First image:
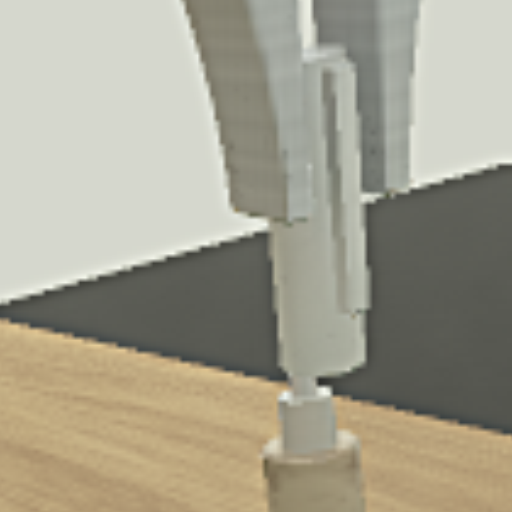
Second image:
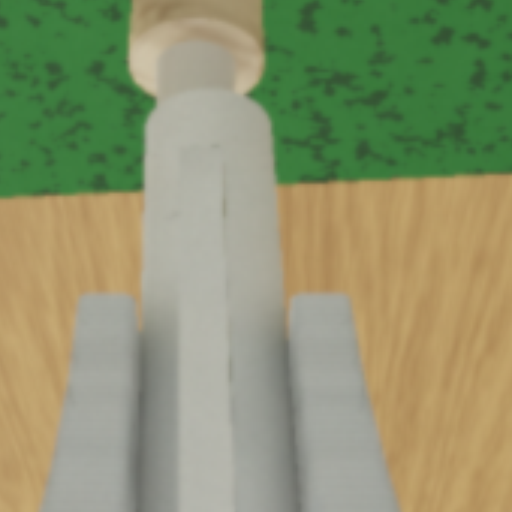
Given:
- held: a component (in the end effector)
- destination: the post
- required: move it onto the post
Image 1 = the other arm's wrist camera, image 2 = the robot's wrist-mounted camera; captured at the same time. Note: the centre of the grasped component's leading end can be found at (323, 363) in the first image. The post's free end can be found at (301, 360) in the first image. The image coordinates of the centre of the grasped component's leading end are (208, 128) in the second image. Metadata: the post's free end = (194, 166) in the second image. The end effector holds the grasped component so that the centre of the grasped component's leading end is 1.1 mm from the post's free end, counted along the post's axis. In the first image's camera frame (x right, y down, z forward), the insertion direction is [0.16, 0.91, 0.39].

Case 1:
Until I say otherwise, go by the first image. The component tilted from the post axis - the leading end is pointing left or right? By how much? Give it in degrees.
1° left
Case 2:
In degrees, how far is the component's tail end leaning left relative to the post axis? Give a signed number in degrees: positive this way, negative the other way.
-1
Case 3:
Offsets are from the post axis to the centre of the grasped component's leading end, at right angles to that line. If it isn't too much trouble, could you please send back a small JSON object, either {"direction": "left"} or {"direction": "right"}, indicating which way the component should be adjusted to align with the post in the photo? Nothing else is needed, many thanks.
{"direction": "left"}
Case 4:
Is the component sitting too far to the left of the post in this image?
No
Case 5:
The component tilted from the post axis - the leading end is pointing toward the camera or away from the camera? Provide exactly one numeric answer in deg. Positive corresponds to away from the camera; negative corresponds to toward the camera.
4
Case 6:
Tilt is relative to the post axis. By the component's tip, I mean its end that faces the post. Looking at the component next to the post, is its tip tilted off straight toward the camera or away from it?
Its tip is tilted off away from the camera.
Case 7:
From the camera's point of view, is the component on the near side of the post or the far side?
The near side.
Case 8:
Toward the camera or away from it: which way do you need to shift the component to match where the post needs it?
Away
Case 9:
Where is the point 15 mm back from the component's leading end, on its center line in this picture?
(316, 266)
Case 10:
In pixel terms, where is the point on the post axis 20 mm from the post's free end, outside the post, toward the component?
(288, 232)
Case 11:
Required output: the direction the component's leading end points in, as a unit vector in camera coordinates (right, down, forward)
[0.15, 0.88, 0.45]
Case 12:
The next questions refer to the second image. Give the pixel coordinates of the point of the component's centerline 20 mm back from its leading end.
(212, 301)
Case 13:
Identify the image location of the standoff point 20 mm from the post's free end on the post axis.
(191, 339)
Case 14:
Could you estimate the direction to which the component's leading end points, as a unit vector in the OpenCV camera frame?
[0.05, -0.67, 0.74]
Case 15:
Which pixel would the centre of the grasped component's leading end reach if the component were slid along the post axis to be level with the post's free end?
(208, 120)
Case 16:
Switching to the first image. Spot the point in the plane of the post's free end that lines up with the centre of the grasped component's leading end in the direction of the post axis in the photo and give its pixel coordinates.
(324, 370)
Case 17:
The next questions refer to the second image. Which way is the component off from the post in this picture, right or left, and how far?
Right, 1.4 mm
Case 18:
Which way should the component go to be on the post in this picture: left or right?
left
